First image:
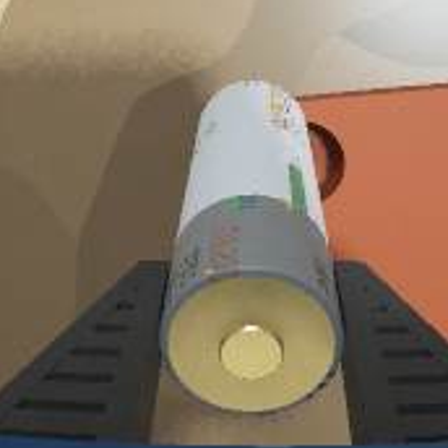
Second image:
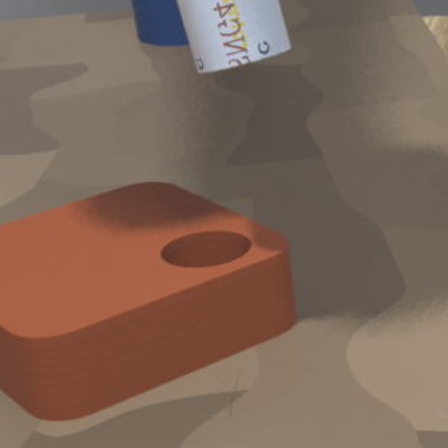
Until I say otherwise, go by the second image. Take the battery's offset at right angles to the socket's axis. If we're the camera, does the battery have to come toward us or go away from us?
away from us

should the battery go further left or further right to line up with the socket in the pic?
further left

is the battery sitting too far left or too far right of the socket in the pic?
too far right

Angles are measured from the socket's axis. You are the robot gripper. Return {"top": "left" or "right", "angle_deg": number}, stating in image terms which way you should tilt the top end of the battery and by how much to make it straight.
{"top": "right", "angle_deg": 9}

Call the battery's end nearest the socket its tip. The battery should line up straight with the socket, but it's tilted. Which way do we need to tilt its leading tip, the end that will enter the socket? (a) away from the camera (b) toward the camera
a

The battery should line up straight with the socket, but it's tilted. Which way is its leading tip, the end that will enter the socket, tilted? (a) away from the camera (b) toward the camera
b

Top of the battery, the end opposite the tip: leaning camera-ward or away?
Away
